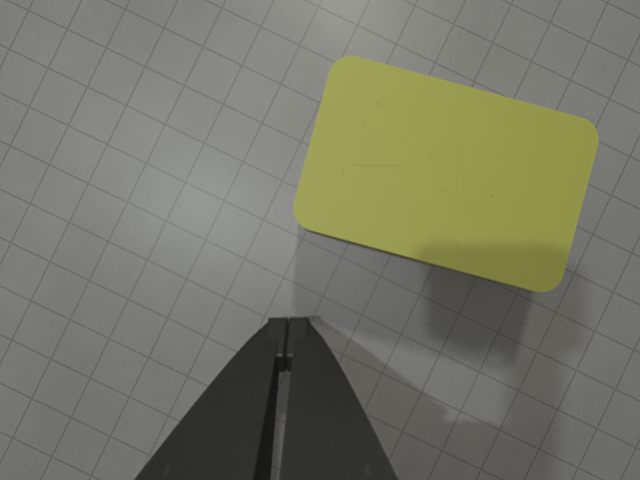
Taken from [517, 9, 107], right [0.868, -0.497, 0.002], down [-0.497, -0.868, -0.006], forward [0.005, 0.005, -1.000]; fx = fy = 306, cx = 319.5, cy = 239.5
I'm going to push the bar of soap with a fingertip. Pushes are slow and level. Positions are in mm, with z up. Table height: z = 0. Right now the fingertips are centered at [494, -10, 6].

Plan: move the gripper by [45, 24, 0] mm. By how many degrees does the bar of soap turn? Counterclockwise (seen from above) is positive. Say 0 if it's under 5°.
-14

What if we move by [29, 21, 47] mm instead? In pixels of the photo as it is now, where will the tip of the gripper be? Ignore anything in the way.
[348, 214]

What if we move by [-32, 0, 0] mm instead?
[206, 373]
